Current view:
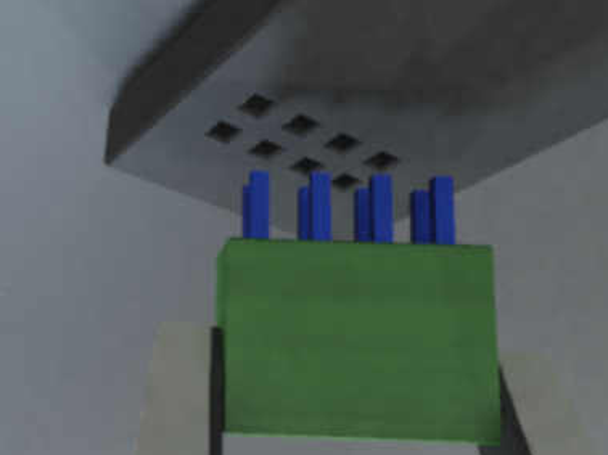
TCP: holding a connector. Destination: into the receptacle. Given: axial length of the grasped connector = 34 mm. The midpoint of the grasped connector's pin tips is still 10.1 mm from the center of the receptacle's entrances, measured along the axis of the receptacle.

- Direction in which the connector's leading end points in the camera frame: [0.03, -0.98, 0.18]
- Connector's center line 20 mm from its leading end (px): [344, 328]
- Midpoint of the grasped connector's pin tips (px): [342, 182]
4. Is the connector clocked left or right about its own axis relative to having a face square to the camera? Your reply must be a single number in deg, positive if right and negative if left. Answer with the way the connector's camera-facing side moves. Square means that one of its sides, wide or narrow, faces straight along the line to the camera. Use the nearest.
14
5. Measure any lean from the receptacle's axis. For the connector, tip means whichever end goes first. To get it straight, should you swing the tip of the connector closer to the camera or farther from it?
farther
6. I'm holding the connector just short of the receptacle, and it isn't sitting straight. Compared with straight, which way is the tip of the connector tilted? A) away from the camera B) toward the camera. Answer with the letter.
B
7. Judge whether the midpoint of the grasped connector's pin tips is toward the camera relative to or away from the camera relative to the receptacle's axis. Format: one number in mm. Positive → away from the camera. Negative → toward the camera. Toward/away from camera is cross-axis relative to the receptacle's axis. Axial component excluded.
-6.0
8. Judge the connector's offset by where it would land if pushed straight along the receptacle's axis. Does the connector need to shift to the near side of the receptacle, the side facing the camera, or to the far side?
far
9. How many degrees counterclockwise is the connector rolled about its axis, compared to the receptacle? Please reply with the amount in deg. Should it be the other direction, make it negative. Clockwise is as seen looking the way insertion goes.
30
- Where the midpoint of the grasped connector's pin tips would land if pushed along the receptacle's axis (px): [339, 122]
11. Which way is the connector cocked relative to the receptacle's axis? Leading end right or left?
Right
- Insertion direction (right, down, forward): [0.07, -0.88, 0.46]
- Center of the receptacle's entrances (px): [304, 147]
